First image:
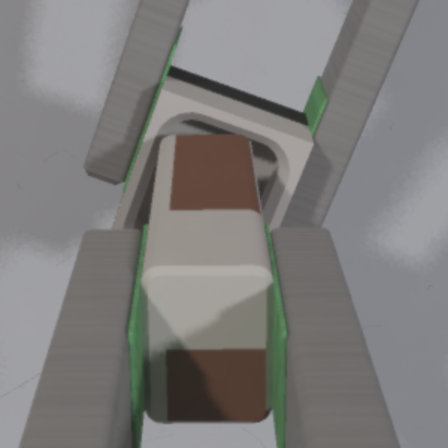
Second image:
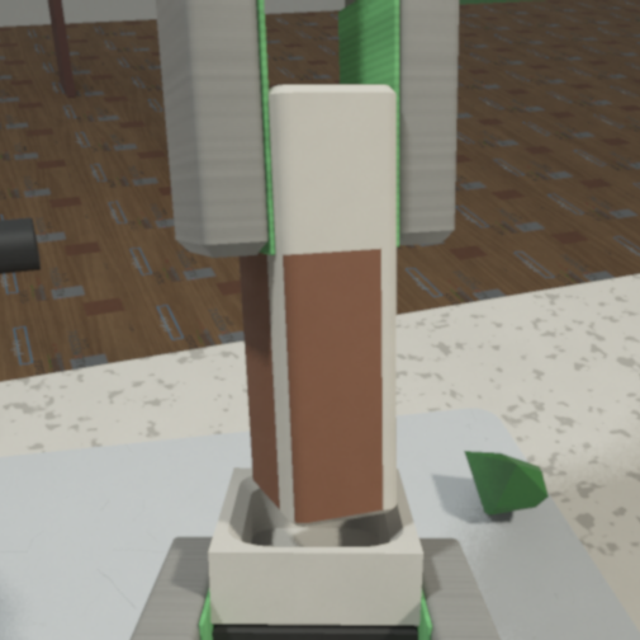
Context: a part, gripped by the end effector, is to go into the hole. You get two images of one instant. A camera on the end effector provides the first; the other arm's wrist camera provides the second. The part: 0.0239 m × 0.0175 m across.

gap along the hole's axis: 2.8 mm
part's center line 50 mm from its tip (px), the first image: (207, 315)
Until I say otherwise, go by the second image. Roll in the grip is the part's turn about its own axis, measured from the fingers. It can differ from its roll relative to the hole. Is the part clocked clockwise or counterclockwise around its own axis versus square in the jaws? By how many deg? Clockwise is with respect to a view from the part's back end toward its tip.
0 degrees
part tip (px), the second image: (321, 495)
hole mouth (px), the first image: (205, 202)
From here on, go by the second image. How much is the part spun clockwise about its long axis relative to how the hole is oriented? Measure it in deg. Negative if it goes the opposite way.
-20
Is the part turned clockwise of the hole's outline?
No.
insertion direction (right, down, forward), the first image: [0.04, -0.27, 0.96]
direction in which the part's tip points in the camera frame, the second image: [0.04, 0.95, 0.31]
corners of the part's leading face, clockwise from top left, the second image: (256, 481), (340, 468), (393, 511), (297, 528)
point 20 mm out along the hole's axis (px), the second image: (316, 388)
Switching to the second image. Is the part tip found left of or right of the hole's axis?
right
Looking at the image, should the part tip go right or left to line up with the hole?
left
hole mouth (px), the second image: (315, 504)
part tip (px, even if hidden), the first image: (206, 191)
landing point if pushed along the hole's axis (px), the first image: (206, 186)
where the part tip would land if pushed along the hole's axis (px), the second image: (320, 511)
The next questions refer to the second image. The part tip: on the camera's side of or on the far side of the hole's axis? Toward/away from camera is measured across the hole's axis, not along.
camera's side
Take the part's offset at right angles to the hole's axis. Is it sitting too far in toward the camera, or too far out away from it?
Too far in toward the camera
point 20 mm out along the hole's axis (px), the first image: (201, 241)
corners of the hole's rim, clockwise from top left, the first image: (174, 114), (287, 154), (234, 285), (125, 247)
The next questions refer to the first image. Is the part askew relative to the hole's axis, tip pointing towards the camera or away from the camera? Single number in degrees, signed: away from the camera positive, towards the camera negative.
-1
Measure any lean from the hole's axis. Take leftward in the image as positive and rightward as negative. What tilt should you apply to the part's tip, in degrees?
-2°
